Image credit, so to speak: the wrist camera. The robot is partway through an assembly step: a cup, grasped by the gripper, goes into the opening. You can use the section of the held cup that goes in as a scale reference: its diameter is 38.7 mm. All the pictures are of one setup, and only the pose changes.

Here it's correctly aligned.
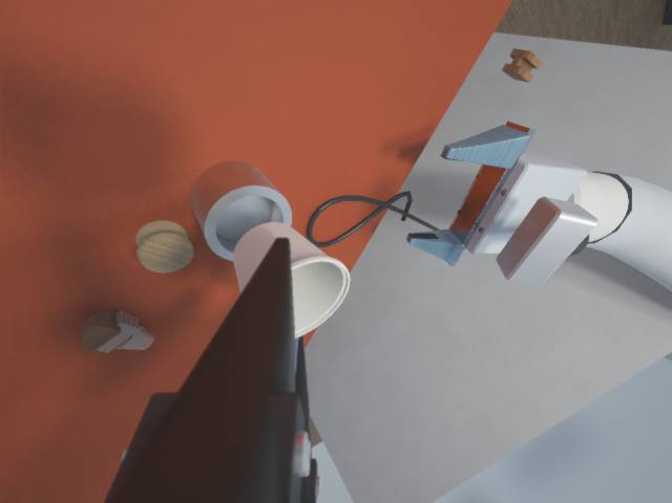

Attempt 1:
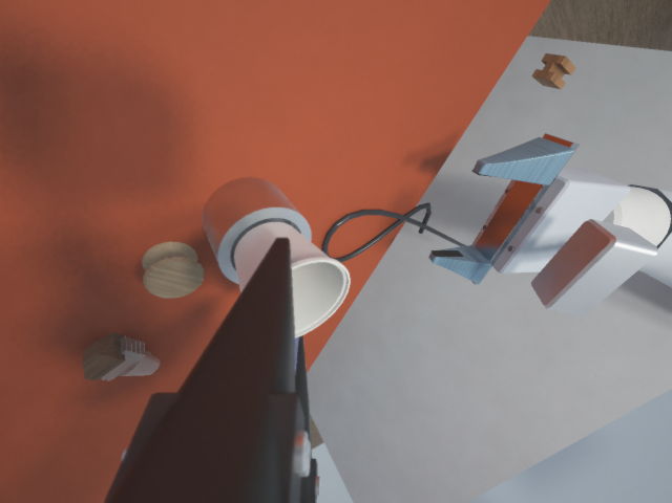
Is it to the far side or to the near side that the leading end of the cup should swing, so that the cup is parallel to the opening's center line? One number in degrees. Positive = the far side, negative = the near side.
0
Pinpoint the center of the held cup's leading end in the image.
(269, 251)
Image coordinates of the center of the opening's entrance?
(268, 250)
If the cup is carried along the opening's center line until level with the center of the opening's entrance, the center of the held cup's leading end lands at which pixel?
(268, 250)
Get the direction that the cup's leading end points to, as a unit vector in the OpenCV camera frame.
[-0.50, -0.63, 0.60]

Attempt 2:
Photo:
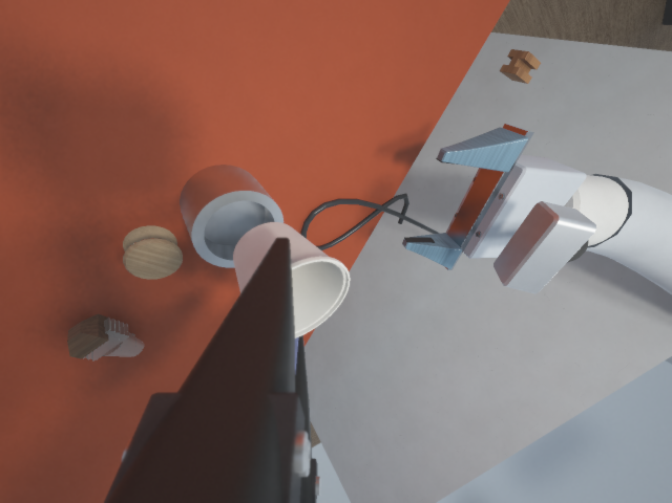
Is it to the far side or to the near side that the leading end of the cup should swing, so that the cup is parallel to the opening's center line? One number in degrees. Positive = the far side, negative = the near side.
0
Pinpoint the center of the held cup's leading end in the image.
(267, 251)
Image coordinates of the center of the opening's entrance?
(241, 232)
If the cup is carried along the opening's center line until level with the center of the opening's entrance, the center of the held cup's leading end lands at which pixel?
(253, 229)
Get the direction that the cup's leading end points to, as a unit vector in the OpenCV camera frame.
[-0.52, -0.62, 0.59]

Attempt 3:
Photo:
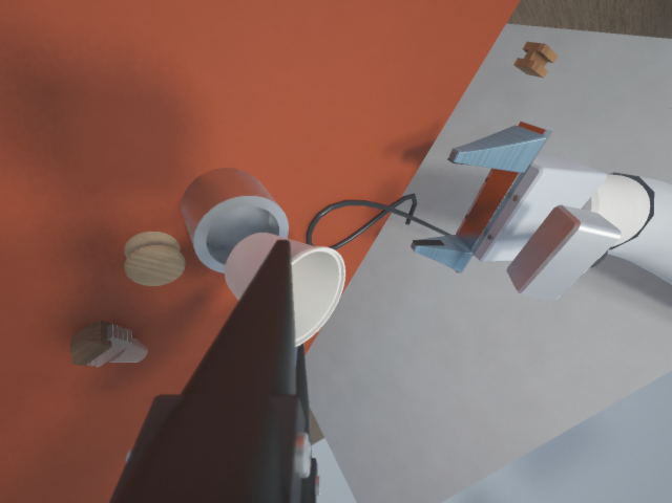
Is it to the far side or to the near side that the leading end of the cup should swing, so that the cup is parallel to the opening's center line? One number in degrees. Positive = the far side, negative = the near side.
-5
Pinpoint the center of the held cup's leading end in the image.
(257, 264)
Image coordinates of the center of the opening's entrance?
(245, 238)
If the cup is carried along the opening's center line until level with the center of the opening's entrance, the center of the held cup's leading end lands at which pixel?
(247, 246)
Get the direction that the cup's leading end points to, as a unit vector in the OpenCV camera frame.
[-0.73, -0.40, 0.55]

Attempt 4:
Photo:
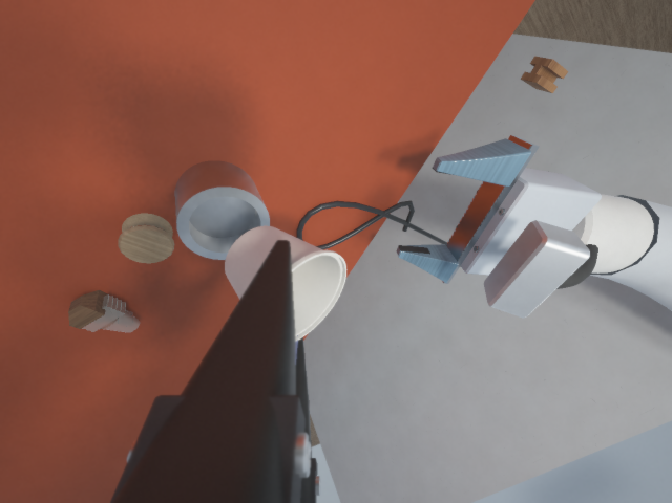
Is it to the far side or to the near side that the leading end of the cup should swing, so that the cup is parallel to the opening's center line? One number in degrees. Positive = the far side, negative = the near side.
-1
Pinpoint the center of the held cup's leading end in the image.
(257, 257)
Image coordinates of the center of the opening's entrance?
(226, 226)
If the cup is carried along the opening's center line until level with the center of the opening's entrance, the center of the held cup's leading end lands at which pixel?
(245, 221)
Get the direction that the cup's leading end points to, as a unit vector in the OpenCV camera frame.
[-0.70, -0.51, 0.51]

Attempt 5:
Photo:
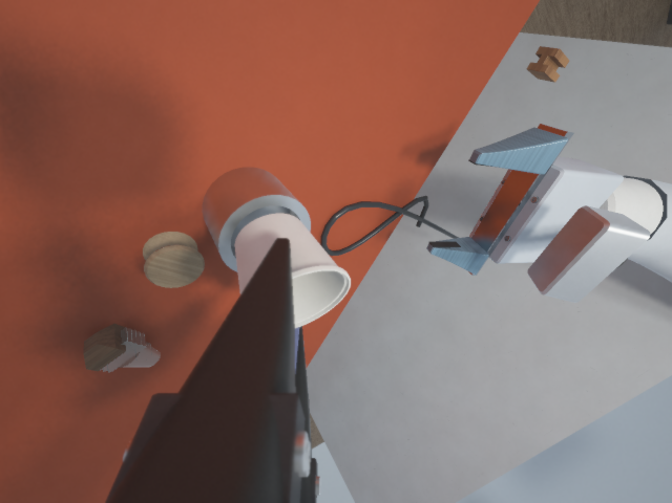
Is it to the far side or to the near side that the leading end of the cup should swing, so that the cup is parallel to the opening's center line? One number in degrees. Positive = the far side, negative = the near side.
8
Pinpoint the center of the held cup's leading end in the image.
(271, 240)
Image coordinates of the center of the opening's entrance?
(268, 238)
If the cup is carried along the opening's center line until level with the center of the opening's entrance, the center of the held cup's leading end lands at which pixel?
(266, 233)
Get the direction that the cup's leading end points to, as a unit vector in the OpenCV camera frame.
[-0.42, -0.76, 0.48]

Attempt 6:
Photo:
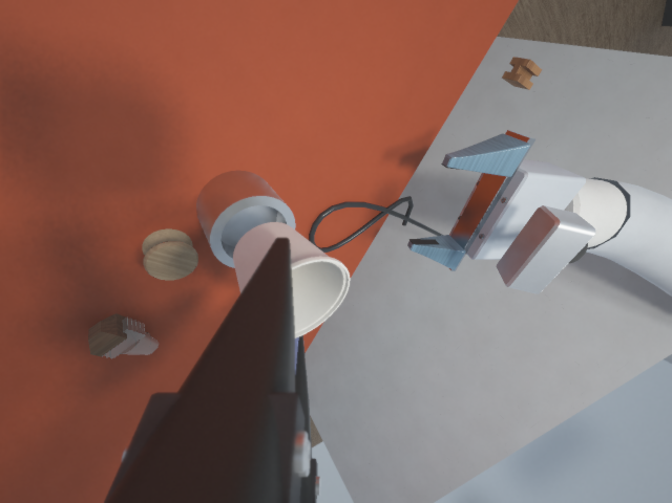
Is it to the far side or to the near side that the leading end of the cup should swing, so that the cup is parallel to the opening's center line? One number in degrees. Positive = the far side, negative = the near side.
0
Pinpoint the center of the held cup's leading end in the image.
(267, 251)
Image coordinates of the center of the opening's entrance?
(256, 235)
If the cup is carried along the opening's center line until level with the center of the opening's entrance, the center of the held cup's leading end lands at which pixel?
(253, 229)
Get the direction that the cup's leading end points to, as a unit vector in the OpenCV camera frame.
[-0.52, -0.62, 0.59]
